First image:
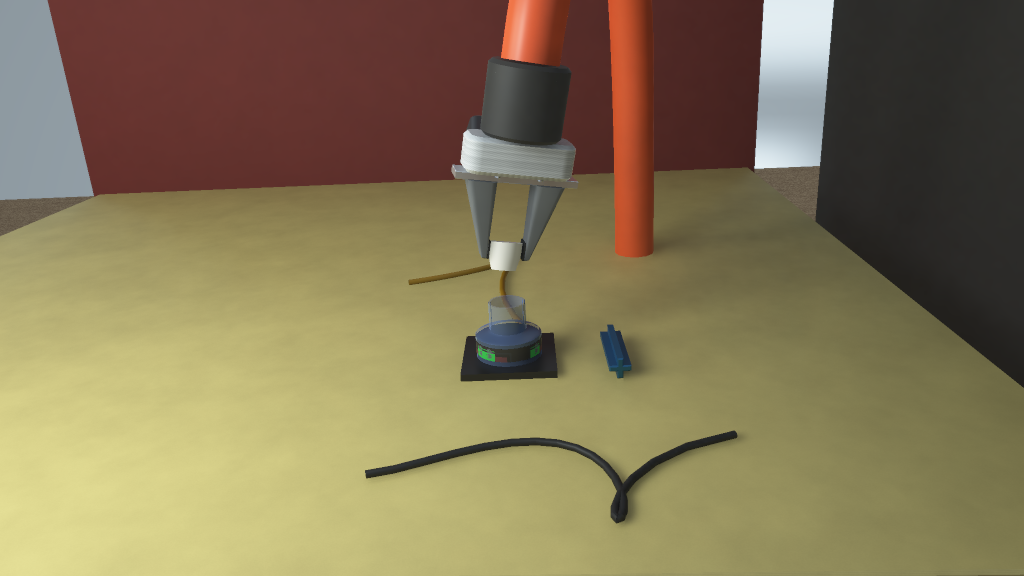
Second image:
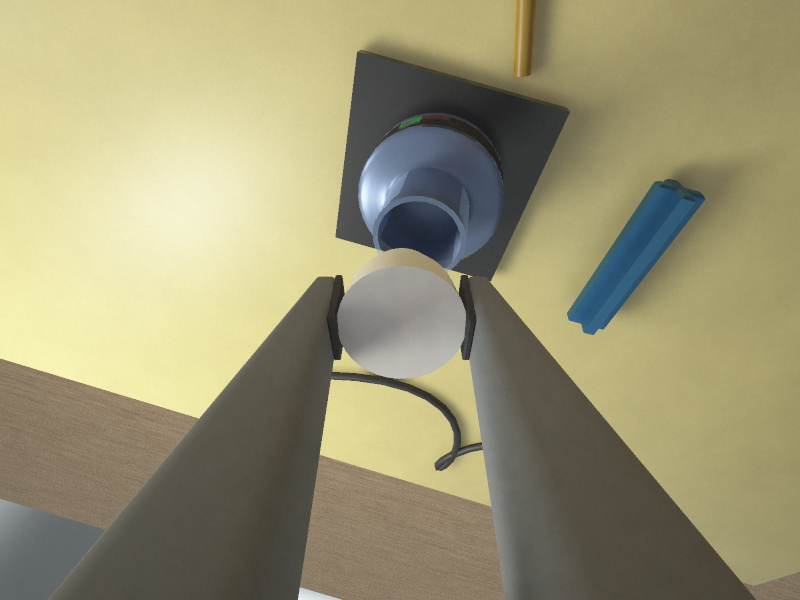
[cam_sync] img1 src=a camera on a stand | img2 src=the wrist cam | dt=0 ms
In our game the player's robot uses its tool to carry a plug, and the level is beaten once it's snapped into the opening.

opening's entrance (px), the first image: (506, 301)
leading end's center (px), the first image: (503, 269)
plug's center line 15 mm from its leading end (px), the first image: (504, 251)
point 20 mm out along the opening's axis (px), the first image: (505, 278)
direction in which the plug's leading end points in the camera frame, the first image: [-0.07, 0.99, 0.09]
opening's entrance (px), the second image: (418, 240)
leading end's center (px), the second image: (401, 283)
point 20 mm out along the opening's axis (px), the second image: (408, 275)
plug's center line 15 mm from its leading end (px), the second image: (401, 309)
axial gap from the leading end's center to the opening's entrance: 27 mm
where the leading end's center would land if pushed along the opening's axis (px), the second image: (416, 234)
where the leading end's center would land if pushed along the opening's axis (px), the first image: (505, 300)

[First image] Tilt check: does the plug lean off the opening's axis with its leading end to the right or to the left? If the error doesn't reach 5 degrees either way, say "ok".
left

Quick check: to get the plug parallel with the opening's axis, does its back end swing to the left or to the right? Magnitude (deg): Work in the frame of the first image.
left, 7 degrees

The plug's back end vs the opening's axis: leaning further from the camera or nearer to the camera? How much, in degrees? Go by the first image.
further, 14 degrees

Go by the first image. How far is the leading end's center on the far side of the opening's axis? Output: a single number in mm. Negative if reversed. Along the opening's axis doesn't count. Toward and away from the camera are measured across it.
2

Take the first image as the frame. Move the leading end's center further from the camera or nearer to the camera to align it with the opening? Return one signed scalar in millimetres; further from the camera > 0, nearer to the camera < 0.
-2

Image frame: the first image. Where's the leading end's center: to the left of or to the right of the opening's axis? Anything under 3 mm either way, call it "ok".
ok

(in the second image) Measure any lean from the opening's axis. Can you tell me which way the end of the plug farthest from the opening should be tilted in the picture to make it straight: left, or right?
Left

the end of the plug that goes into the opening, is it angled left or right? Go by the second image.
left
